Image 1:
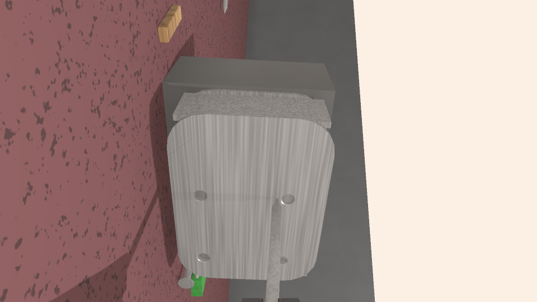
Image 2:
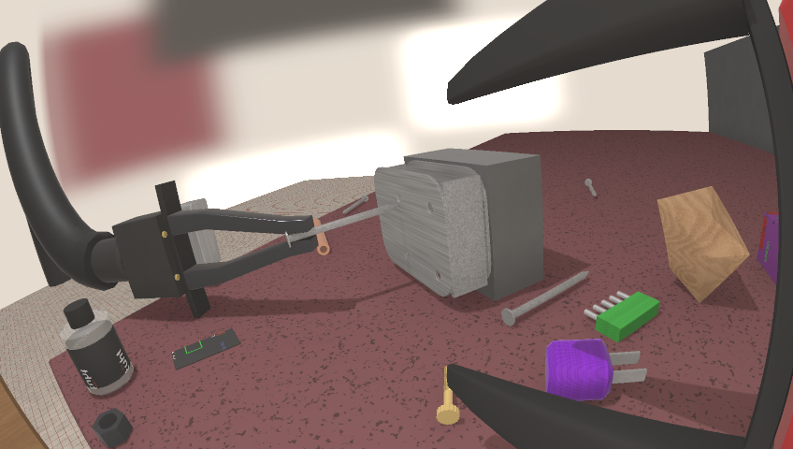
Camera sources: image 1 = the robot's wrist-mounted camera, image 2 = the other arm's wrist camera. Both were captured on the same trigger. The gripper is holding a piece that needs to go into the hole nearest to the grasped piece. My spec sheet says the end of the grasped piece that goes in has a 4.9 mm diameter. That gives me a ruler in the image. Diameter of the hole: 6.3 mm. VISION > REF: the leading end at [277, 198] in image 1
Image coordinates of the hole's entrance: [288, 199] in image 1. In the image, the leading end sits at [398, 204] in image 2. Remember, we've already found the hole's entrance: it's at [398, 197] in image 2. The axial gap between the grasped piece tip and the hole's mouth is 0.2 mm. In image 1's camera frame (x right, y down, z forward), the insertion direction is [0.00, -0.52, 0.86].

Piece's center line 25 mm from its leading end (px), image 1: [275, 233]
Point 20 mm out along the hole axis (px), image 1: [290, 227]
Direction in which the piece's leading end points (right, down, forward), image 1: [0.05, -0.52, 0.86]
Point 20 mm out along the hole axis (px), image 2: [371, 203]
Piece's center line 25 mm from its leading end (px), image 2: [366, 214]
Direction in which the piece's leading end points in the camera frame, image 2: [0.89, -0.29, 0.35]
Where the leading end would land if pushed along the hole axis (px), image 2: [399, 204]
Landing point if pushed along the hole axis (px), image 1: [277, 198]
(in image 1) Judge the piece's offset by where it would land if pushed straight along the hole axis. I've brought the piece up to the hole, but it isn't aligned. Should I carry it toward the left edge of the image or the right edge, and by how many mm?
The right edge, 5.4 mm
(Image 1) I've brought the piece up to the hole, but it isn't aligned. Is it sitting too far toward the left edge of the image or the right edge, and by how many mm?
The left edge, 5.4 mm
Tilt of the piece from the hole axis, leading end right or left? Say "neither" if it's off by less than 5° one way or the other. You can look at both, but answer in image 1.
neither
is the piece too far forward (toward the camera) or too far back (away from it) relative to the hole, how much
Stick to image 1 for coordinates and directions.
too far forward, 1.5 mm
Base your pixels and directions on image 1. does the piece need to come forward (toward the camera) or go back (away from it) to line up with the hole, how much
back, 1.5 mm
